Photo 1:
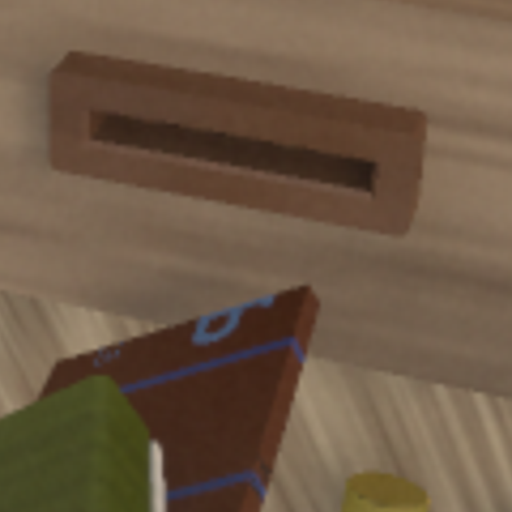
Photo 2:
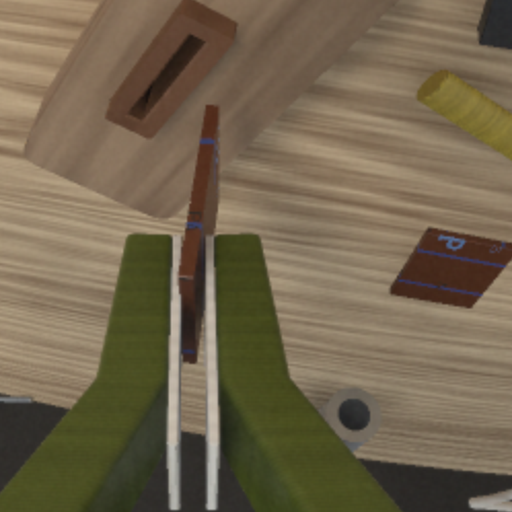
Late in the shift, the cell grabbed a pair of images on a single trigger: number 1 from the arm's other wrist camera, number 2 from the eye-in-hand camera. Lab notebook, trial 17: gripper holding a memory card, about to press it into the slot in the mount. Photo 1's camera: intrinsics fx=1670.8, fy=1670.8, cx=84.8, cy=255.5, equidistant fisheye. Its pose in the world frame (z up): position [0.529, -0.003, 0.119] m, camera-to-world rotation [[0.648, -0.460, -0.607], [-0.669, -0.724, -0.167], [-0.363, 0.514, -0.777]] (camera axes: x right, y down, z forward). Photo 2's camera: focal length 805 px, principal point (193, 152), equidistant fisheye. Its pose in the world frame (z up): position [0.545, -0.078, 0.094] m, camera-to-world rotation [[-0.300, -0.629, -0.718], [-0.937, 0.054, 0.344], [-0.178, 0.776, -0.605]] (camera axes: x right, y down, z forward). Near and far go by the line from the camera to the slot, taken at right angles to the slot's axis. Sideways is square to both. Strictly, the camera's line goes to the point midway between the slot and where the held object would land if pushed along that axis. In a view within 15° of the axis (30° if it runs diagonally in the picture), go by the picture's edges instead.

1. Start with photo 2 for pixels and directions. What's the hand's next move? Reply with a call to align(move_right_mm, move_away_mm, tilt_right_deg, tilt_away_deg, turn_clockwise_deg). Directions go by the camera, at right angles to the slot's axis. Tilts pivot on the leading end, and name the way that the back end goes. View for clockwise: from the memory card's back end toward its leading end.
align(-10.8, -3.6, -2, 5, 29)
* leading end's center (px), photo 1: (184, 332)
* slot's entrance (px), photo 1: (225, 153)
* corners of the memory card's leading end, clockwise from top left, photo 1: (56, 360), (309, 281), (320, 302), (68, 379)
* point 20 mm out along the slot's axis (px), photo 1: (145, 280)
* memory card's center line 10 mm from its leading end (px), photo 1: (154, 407)
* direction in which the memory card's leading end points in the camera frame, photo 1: [0.27, -0.54, 0.80]
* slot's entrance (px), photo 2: (164, 82)
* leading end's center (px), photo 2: (212, 157)
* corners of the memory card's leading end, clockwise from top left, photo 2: (206, 103), (219, 104), (218, 203), (206, 202)
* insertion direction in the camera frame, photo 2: [0.18, -0.78, 0.61]
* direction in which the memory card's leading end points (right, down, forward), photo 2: [0.12, -0.73, 0.67]
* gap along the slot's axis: 1.03 cm
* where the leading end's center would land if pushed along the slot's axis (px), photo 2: (222, 110)
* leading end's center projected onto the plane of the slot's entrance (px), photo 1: (221, 267)
